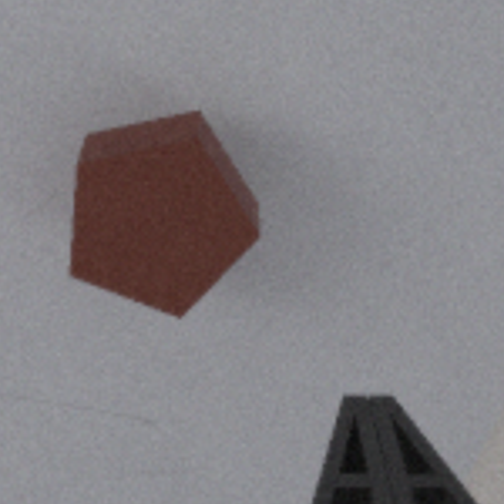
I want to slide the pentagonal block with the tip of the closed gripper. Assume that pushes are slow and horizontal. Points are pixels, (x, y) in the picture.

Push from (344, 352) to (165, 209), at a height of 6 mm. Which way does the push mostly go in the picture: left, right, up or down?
left

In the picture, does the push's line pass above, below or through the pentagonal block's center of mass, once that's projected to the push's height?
Through it

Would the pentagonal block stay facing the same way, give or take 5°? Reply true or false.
true
